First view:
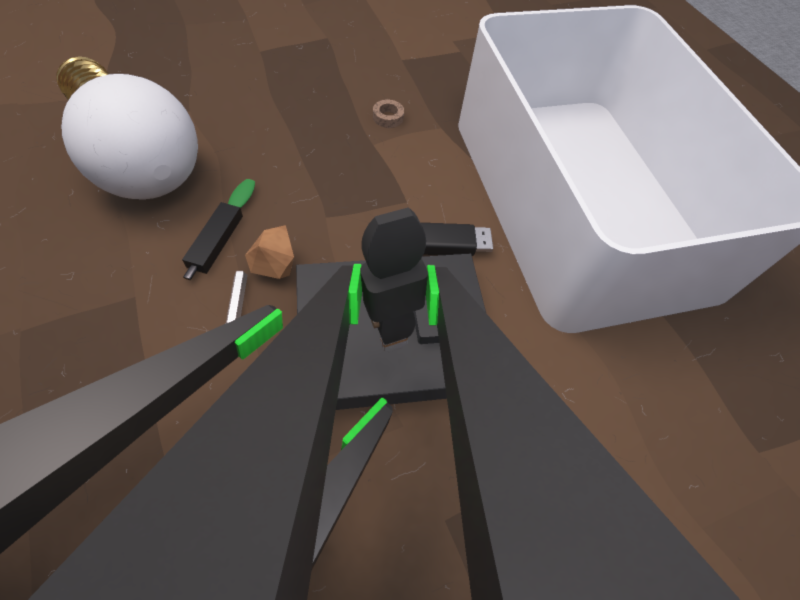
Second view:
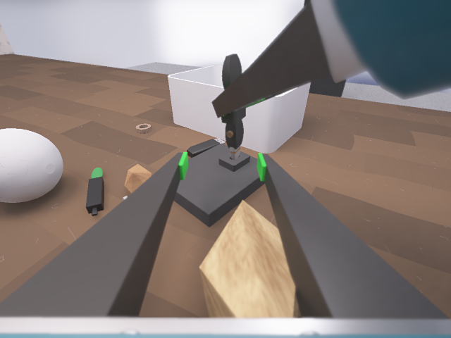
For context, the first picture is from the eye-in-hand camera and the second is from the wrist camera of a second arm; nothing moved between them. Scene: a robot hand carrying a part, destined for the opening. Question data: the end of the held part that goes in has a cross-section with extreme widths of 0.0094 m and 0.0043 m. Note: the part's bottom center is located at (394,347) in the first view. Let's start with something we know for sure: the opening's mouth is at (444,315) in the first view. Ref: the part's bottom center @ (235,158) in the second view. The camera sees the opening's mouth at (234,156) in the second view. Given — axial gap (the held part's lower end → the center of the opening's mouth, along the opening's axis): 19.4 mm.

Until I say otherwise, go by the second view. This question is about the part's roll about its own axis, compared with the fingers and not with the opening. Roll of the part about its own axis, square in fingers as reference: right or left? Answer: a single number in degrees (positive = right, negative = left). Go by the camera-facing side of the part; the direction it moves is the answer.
+20.6
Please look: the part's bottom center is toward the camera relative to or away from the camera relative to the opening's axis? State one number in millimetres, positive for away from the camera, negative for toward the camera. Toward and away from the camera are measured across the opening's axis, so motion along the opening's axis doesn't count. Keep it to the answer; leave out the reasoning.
-34
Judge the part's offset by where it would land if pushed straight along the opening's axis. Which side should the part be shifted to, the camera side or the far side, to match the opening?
The far side, 34 mm.
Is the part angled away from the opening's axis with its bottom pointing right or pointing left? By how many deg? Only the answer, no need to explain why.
Right, 3.5°
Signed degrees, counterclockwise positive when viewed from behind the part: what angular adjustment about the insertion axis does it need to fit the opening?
-12.9
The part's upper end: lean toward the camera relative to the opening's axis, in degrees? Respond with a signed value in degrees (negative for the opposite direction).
+1.4
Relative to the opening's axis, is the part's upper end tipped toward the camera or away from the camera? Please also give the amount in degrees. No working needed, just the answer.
Toward, 1.4°
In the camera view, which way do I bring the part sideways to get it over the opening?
To the left
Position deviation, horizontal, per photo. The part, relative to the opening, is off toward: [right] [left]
Right
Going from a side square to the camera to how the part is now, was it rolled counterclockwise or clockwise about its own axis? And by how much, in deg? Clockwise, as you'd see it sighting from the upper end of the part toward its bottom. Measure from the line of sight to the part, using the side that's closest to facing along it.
Unclear from this view: somewhere between 52.0° clockwise and 13.0° clockwise. A closer look or another angle would help.
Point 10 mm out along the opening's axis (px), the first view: (447,303)
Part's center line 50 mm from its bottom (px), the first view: (393,267)
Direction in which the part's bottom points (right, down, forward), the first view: [-0.01, 0.54, 0.84]
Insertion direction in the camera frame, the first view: [-0.07, 0.52, 0.85]
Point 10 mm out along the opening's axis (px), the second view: (234,147)
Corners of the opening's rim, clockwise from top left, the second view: (228,157), (236,153), (240,155), (233,160)
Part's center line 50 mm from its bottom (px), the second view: (232,92)
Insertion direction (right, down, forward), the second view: [0.00, 0.83, 0.56]
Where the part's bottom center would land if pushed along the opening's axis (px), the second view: (234,178)
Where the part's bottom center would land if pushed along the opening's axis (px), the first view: (391,368)
